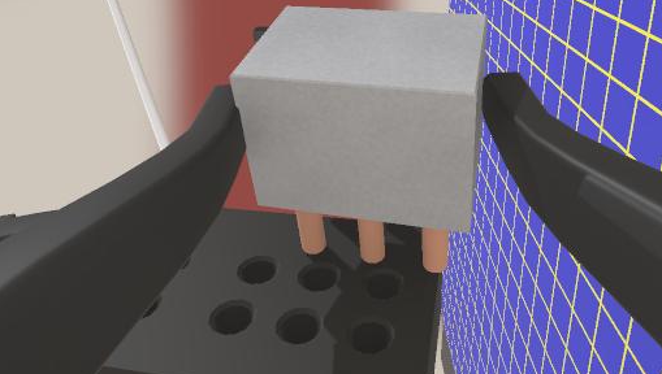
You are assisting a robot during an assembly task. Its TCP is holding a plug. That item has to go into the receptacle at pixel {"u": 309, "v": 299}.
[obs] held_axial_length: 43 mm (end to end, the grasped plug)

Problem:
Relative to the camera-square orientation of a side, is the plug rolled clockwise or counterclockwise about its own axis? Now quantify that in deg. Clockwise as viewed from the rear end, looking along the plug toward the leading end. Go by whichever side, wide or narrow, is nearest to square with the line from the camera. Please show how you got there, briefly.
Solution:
Across its leading end, its midline runs from [315, 221] to [447, 239]
Square to the camera, that would run from [312, 234] to [447, 225]
So it's rolled about 15° clockwise
Answer: Clockwise, 15 deg

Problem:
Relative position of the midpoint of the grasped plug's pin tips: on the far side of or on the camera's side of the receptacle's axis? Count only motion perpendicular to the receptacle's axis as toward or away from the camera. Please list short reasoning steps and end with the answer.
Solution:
Leading end at [379, 230], receptacle at [309, 299]
Gap along the axis ≈ 1.9 mm
Pushed straight in, it lands at [380, 237]
Its miss has a component of 55.1 px away from the camera
Scale that way ≈ 3.56 px/mm
Offset = 55.1 / 3.56 = 15.5 mm
Answer: Far side

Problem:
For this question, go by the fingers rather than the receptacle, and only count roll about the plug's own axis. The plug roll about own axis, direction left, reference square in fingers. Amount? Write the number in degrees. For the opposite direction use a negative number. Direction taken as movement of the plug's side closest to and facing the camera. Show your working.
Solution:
Across its leading end, its midline runs from [315, 221] to [447, 239]
Square in the fingers, that would run from [312, 234] to [447, 226]
So it's rolled about 15° left
Answer: 15

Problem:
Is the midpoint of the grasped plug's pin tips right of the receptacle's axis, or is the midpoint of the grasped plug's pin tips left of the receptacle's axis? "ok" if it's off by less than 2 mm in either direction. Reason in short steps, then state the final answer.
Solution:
Leading end at [379, 230], receptacle at [309, 299]
Gap along the axis ≈ 1.9 mm
Pushed straight in, it lands at [380, 237]
Its miss has a component of 73.9 px right
Scale that way ≈ 5.28 px/mm
Offset = 73.9 / 5.28 = 14.0 mm
Answer: Right

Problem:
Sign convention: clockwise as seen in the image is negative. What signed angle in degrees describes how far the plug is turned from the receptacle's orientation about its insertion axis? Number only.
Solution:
-3

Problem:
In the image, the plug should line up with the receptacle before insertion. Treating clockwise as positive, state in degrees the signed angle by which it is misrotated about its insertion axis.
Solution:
+3°

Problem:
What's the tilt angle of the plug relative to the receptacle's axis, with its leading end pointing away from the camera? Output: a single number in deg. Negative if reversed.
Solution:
10

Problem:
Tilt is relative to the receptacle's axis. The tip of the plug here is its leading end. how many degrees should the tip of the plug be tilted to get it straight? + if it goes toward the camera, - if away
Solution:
+10°

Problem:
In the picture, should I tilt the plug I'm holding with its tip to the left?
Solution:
Yes

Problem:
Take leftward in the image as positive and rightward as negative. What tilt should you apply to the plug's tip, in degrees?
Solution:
2°

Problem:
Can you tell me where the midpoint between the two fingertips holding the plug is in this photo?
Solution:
[367, 99]

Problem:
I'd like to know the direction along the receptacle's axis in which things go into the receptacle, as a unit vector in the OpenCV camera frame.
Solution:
[0.04, 0.93, 0.37]

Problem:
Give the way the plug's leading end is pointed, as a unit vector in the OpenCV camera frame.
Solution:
[0.07, 0.85, 0.53]
